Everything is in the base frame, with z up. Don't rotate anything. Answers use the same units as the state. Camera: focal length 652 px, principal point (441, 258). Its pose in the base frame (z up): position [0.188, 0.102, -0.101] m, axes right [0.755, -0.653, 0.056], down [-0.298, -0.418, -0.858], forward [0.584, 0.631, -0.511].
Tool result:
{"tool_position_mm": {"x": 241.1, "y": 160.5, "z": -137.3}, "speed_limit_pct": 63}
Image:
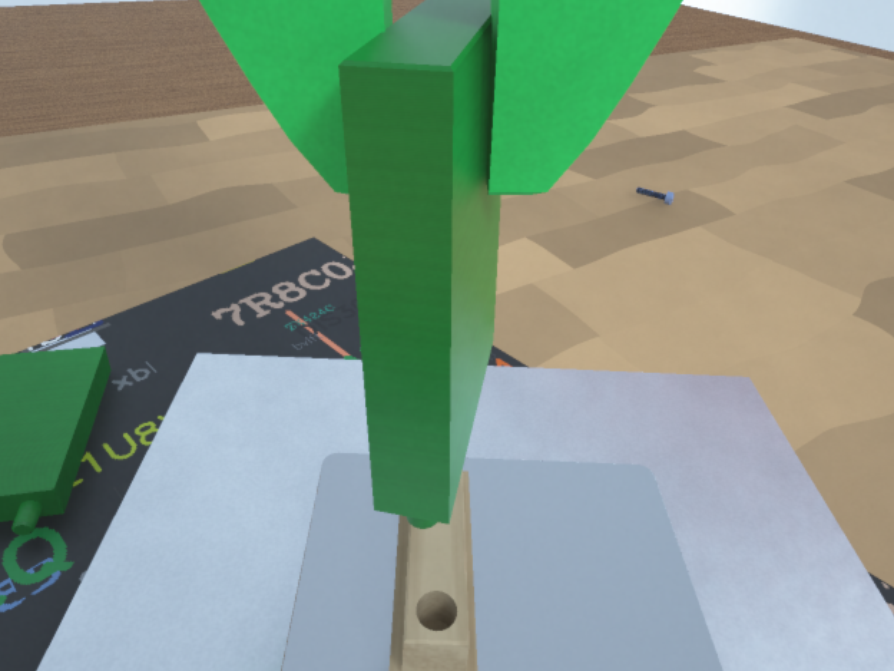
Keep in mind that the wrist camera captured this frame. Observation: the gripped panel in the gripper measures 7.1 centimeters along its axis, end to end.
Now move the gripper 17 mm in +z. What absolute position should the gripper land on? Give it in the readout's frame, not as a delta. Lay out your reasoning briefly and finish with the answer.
Now at {"x": 241.1, "y": 160.5, "z": -137.3}
Move by {"x": 0.0, "y": 0.0, "z": 17.0}
x: 241.1 + 0.0 = 241.1
y: 160.5 + 0.0 = 160.5
z: -137.3 + 17.0 = -120.3
So: {"x": 241.1, "y": 160.5, "z": -120.3}
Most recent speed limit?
63%
